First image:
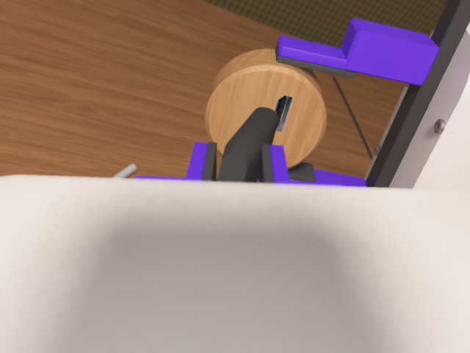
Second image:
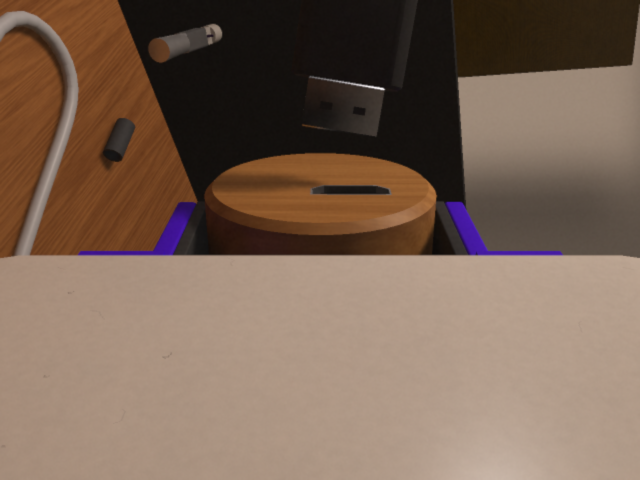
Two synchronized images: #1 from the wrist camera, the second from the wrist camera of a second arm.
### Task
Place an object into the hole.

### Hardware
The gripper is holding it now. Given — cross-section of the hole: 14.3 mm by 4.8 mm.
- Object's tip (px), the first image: (265,129)
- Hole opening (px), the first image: (280,113)
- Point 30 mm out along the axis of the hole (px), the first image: (282,158)
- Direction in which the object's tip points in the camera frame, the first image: [0.24, -0.37, 0.90]
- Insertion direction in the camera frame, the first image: [0.06, -0.56, 0.83]
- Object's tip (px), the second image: (338,131)
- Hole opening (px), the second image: (350,190)
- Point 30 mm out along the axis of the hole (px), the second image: (353,20)
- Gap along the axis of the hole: 10 mm
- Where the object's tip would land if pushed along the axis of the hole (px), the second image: (337,181)
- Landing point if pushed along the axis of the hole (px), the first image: (265,116)
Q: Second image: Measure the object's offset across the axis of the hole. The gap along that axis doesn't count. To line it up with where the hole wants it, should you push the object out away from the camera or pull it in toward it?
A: Pull in
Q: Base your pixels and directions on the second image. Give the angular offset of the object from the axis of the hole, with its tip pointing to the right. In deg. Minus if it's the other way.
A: -9
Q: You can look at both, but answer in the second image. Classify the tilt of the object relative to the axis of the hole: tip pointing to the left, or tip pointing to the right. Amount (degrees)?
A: Left, 9°
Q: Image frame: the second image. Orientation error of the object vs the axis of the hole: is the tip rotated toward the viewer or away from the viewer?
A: Toward
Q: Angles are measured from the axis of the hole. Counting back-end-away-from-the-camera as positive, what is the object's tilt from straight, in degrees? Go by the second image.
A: 13 degrees
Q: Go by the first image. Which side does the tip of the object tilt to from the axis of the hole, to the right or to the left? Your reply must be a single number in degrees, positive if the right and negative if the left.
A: +10
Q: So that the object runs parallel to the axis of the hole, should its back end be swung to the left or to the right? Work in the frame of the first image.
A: Right
